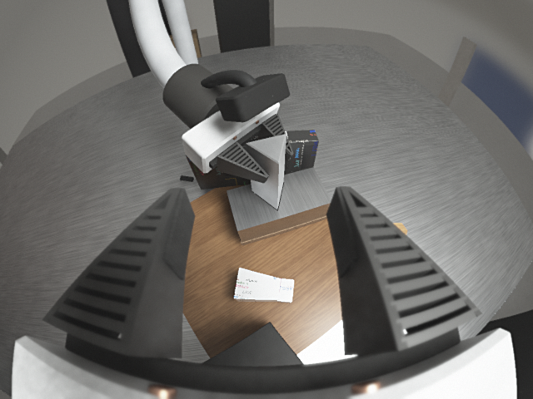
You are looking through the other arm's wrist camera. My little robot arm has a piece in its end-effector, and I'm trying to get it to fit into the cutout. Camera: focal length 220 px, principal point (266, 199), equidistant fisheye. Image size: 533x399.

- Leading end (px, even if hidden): (271, 194)
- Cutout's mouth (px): (271, 194)
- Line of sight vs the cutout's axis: 34°
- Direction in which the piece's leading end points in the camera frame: [0.02, 0.53, 0.85]
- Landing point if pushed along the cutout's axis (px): (271, 194)
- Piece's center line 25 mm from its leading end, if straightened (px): (270, 182)
